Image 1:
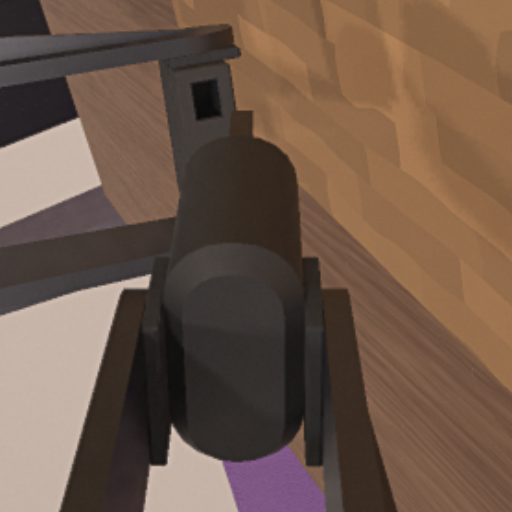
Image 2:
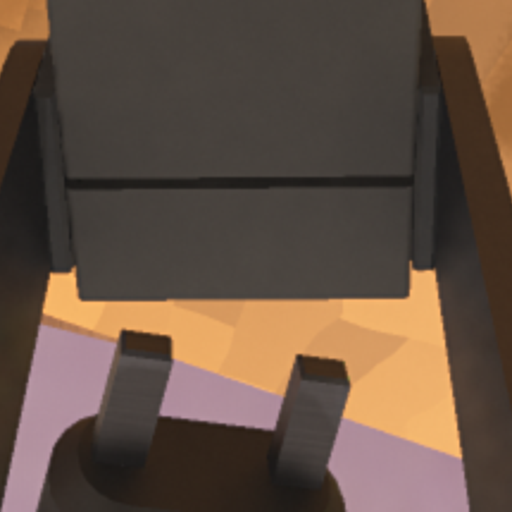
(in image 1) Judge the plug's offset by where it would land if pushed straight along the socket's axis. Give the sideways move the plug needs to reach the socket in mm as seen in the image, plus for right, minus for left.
-2 mm
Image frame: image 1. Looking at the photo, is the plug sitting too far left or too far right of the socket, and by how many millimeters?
Too far right, 2 mm
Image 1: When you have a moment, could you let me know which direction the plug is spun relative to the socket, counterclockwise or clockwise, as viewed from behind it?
Clockwise
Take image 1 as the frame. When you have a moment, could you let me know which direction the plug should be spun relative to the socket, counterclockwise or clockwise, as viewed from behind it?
Counterclockwise
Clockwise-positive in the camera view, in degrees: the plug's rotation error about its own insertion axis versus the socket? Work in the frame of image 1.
6°
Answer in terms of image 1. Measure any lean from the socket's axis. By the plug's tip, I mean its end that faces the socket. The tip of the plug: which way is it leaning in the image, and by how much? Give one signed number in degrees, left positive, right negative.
-12°
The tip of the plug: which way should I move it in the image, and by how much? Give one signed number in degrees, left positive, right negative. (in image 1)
12°
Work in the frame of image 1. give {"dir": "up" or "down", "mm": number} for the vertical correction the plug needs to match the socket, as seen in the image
{"dir": "up", "mm": 1}
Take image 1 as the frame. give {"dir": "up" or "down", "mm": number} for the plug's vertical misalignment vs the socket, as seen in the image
{"dir": "down", "mm": 1}
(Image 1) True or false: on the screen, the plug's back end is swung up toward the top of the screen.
False
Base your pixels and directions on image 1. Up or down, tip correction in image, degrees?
Down 18°
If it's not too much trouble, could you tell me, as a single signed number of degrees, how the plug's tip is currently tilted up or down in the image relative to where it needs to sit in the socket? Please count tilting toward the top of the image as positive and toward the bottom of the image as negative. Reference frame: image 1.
+18°
